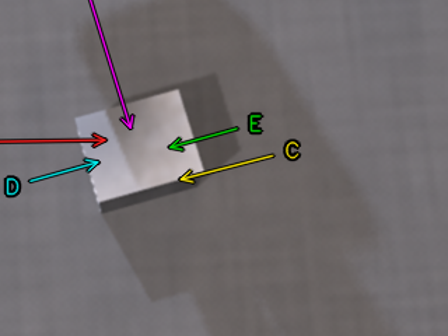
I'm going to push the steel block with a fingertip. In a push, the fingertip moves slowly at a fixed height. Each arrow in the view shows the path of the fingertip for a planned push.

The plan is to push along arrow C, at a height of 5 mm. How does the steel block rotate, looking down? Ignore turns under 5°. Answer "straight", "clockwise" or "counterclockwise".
clockwise
